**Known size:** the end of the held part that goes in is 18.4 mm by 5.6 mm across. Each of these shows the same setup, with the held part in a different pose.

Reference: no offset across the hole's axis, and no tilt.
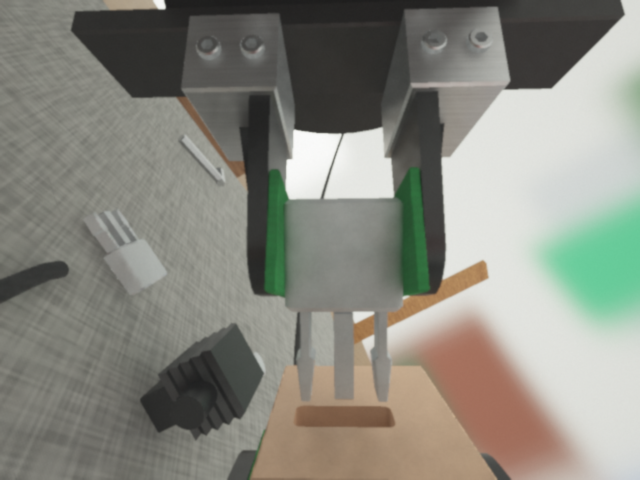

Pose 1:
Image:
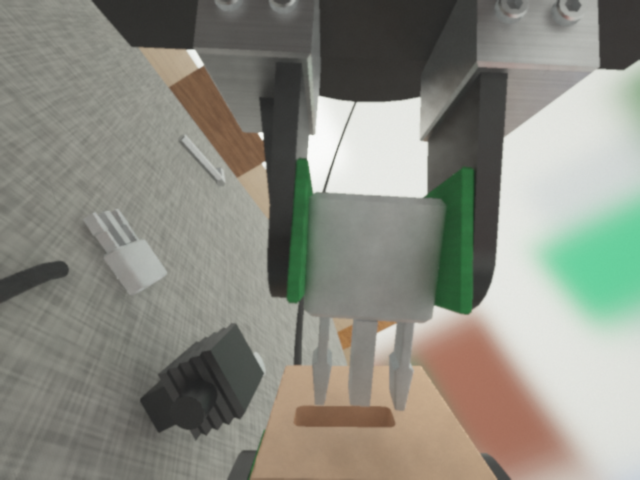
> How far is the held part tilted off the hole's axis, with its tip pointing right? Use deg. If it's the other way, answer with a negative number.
-4
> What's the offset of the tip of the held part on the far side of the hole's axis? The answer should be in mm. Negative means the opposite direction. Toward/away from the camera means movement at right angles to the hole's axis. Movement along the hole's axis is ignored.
-2
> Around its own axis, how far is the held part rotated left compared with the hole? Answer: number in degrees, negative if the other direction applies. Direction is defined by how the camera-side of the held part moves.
0
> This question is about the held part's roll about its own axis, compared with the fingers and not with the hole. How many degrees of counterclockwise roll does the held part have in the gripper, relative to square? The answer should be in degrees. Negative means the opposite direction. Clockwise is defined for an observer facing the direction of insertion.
0
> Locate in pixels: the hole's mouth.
(343, 415)
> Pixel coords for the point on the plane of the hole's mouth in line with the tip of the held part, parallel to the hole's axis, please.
(358, 423)
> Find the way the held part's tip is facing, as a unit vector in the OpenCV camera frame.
[-0.06, 0.98, 0.17]
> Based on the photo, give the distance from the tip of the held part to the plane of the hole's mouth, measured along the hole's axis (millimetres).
5

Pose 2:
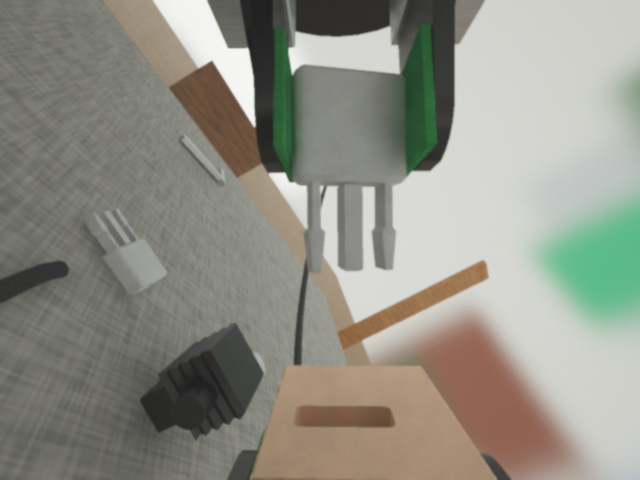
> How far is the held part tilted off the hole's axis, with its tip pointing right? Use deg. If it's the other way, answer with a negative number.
0
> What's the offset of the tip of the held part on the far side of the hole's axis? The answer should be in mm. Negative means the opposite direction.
2
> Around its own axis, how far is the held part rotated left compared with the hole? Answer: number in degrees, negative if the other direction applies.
-14
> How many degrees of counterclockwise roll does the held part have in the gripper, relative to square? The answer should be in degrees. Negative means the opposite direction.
13
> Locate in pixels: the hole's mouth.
(343, 415)
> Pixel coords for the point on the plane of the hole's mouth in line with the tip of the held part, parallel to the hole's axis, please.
(350, 409)
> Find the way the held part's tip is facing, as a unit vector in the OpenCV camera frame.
[0.01, 1.00, 0.04]
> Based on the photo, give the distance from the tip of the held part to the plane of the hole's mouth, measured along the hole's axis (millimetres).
29

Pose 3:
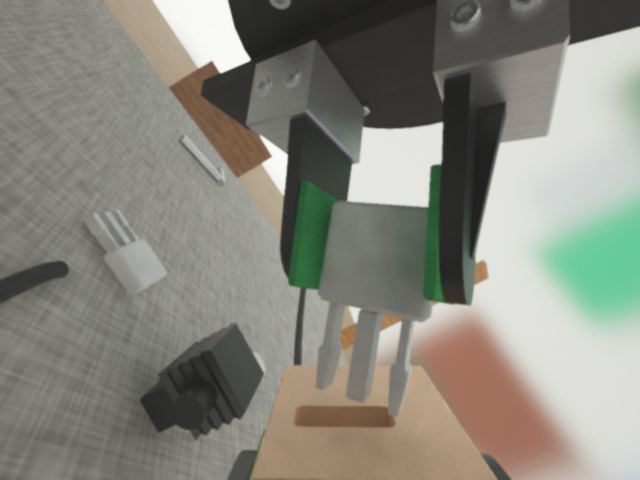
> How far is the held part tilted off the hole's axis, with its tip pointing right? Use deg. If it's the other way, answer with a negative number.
-10
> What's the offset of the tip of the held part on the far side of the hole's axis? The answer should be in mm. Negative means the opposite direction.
0
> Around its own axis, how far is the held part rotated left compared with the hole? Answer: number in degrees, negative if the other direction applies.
23
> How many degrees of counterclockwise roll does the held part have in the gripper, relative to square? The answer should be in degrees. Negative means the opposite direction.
8
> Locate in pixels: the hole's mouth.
(343, 415)
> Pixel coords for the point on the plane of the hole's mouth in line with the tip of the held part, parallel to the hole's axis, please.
(358, 417)
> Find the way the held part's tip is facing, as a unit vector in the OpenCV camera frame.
[-0.17, 0.98, -0.08]
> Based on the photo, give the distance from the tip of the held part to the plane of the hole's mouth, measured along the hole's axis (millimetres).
4

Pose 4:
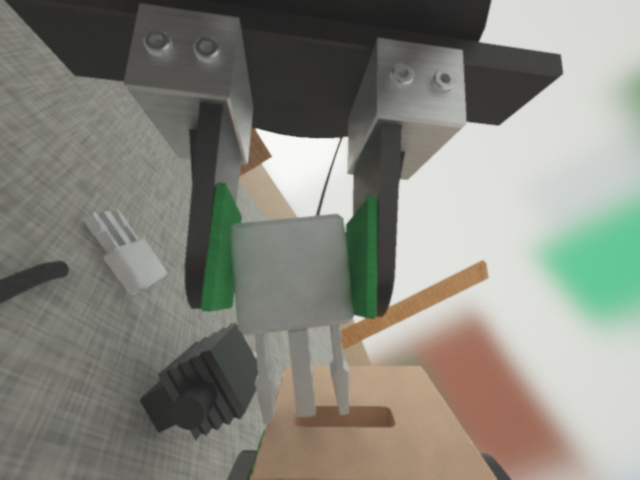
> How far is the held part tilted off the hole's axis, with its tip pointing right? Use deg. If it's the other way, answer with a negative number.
5
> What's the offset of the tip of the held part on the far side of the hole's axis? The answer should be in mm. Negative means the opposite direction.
0
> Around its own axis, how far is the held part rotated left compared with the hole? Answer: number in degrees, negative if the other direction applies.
-3
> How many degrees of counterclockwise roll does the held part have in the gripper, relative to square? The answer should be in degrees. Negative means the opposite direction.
-5
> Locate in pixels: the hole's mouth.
(343, 415)
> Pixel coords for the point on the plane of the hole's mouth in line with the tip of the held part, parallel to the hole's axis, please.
(306, 415)
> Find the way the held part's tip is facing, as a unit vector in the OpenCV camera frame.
[0.10, 0.99, 0.00]
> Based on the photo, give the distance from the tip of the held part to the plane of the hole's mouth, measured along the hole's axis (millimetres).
1

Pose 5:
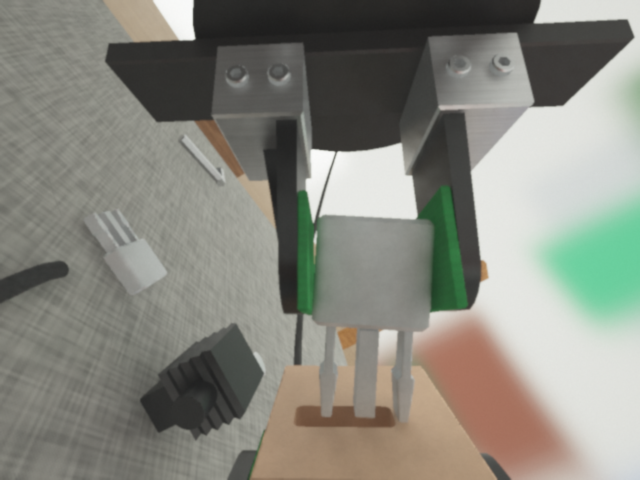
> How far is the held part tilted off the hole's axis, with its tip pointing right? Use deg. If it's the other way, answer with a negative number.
-4
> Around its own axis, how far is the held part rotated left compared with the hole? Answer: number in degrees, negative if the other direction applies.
0
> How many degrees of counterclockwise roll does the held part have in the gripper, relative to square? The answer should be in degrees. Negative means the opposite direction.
0
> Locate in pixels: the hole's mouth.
(343, 415)
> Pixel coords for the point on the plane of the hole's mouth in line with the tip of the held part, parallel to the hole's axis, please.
(363, 416)
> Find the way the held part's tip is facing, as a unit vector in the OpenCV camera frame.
[-0.06, 1.00, 0.00]
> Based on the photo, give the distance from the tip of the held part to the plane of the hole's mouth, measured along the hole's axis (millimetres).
1

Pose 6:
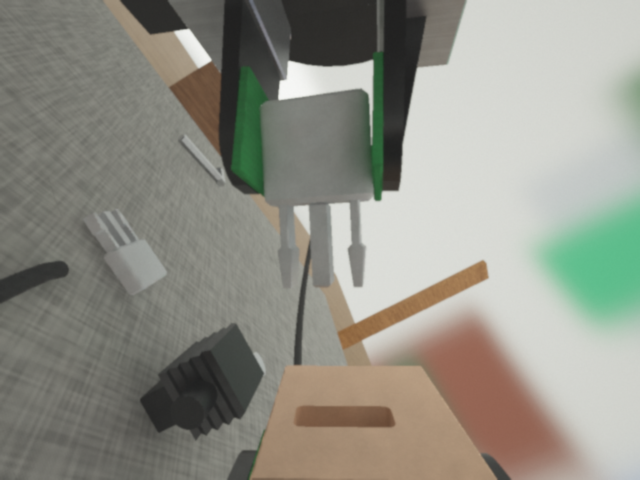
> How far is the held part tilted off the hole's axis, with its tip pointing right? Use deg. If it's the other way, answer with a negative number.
2
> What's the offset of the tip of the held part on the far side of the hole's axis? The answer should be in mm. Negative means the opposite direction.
5
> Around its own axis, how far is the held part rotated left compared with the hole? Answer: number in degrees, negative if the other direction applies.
10
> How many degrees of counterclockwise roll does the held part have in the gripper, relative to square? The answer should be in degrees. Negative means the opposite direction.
0
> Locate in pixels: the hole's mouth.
(343, 415)
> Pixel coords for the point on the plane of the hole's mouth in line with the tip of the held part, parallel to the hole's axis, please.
(325, 402)
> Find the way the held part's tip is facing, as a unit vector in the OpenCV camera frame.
[0.05, 1.00, 0.03]
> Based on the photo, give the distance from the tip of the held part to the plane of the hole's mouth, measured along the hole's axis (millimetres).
25

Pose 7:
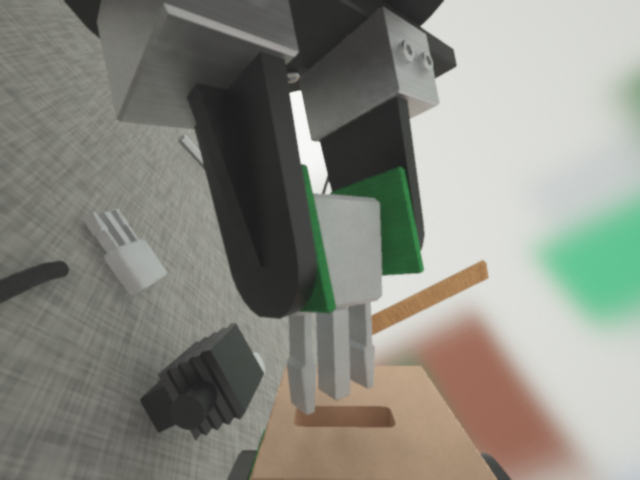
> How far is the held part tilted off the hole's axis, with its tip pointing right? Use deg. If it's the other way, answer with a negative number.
1
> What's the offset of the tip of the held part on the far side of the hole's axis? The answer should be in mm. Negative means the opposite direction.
-1
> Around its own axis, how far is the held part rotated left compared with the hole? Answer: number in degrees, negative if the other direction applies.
-38
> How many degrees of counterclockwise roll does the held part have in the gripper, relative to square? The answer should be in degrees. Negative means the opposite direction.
-7
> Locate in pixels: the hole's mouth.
(343, 415)
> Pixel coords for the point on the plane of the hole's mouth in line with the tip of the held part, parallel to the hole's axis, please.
(334, 419)
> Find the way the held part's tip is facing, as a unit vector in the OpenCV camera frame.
[0.03, 1.00, -0.01]
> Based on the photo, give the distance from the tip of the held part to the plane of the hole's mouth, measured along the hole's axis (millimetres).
5
